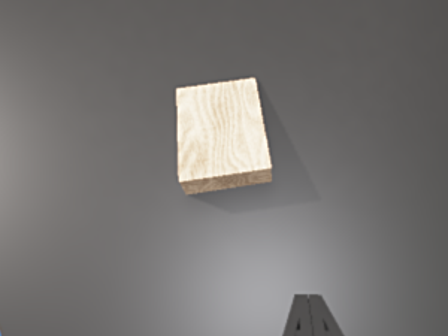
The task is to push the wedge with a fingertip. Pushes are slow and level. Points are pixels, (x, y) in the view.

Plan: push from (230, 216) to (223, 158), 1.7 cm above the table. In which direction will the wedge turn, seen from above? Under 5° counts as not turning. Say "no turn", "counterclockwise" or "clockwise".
no turn

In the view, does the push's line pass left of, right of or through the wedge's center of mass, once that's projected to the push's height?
Through it

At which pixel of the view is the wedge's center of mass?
(222, 142)

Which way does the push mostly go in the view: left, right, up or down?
up
